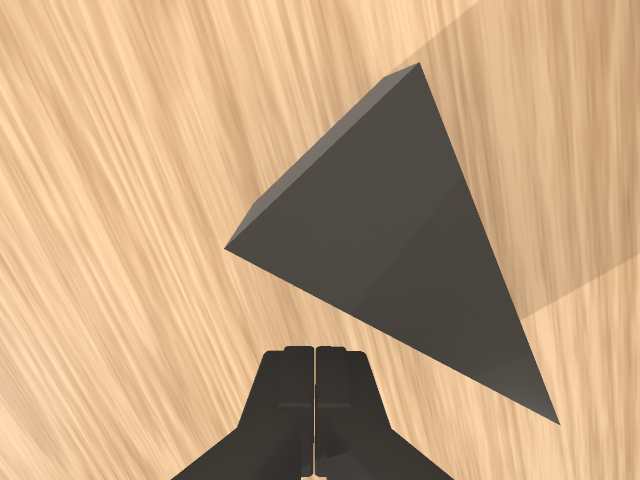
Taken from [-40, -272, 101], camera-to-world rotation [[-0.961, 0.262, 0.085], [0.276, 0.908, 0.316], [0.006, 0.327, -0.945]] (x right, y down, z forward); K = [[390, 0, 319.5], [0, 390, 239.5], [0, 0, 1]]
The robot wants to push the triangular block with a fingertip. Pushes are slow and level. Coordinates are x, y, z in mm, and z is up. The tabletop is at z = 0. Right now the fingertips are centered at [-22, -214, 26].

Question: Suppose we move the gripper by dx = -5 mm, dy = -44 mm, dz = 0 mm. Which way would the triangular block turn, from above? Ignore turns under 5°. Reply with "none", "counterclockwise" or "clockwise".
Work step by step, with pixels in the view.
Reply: The push goes from [314, 377] to [278, 195].
In the view, it goes mostly up.
The center of mass is at [393, 235]. Projected to the push's height, it's at [400, 248].
The push's line passes left of the center of mass.
Pushing up, left of the center of mass, turns it clockwise.
Answer: clockwise

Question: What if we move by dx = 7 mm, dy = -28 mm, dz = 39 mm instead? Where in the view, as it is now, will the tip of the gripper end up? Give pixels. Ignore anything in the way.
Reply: [189, 419]

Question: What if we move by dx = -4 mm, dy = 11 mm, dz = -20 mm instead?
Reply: [340, 358]

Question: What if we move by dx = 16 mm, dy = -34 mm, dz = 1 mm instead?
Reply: [192, 270]

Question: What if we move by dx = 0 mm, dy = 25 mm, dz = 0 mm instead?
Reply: [342, 455]

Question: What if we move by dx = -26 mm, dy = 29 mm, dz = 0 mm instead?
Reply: [444, 444]
